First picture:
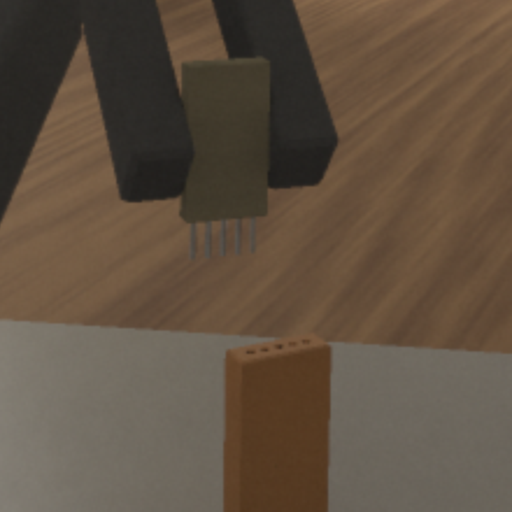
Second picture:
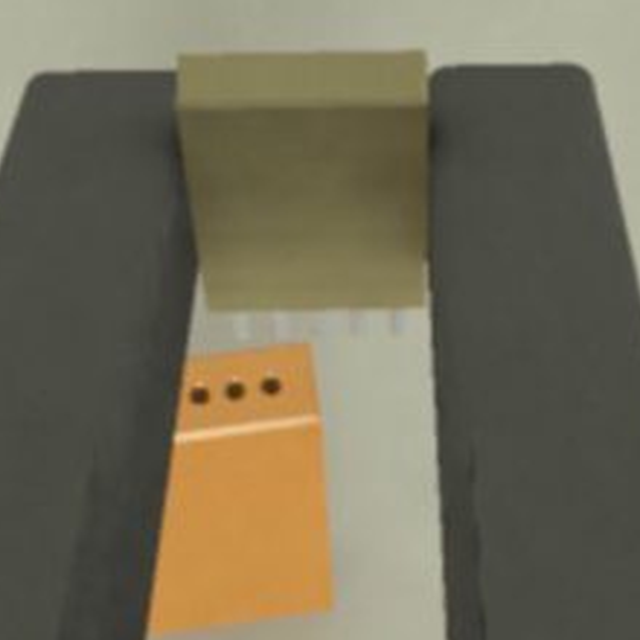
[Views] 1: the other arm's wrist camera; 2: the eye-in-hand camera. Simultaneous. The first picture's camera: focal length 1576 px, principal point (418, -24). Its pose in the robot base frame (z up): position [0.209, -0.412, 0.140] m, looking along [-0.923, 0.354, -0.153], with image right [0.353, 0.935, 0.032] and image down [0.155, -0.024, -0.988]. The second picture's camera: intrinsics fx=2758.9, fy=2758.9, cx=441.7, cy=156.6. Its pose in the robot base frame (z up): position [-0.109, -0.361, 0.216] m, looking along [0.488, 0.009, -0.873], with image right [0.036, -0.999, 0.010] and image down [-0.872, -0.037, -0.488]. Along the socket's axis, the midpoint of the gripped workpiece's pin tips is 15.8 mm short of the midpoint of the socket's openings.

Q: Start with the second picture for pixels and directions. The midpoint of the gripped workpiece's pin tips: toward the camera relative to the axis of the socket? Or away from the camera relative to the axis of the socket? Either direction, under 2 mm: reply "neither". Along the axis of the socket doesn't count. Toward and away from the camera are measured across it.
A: Toward
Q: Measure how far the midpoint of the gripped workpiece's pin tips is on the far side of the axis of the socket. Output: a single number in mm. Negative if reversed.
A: -3.8
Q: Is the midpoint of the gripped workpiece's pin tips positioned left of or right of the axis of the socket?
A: Right
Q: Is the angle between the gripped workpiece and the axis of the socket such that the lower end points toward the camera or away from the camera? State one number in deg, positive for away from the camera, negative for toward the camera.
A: 0
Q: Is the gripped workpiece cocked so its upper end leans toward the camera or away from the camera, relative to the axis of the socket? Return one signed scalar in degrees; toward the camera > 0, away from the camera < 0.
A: 0
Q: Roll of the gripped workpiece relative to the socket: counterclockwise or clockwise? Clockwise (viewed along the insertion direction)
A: Clockwise
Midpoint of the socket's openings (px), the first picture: (278, 346)
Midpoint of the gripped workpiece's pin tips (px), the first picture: (223, 255)
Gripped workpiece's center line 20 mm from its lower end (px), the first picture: (224, 136)
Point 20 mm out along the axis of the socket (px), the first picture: (281, 230)
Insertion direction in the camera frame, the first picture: [-0.03, 0.99, 0.15]
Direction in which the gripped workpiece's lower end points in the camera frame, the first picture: [-0.03, 0.99, 0.15]
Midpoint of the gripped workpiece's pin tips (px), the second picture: (319, 331)
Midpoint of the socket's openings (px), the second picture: (199, 394)
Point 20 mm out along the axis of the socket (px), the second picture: (178, 265)
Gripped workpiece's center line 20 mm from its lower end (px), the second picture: (309, 184)
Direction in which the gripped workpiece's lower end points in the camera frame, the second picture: [-0.01, 0.49, 0.87]
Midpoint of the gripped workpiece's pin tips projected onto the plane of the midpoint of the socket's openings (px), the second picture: (326, 429)
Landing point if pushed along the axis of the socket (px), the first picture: (221, 347)
